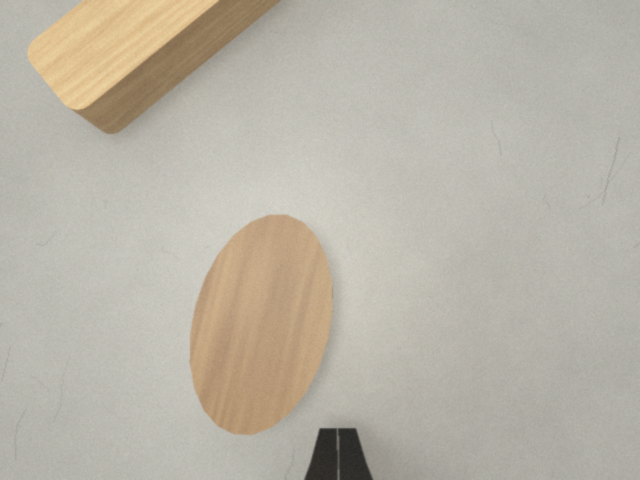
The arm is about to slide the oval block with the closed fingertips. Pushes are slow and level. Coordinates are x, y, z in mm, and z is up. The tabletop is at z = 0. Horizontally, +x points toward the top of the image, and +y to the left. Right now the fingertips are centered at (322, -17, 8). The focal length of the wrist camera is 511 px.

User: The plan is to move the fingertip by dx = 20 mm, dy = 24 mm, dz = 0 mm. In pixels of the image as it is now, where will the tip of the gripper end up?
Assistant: (254, 380)

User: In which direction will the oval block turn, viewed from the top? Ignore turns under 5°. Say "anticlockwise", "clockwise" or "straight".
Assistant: clockwise
